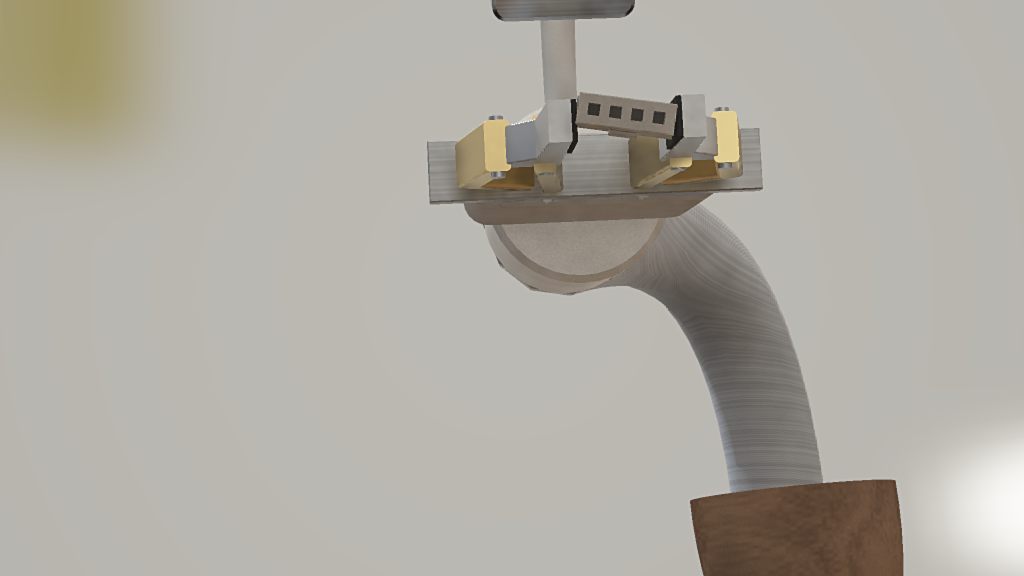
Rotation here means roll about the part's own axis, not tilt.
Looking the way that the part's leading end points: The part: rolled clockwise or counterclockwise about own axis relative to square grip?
counterclockwise

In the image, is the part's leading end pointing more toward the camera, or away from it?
toward

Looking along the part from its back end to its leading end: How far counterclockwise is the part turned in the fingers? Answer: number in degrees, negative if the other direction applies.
9.9

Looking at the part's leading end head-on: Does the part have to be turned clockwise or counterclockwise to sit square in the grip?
counterclockwise
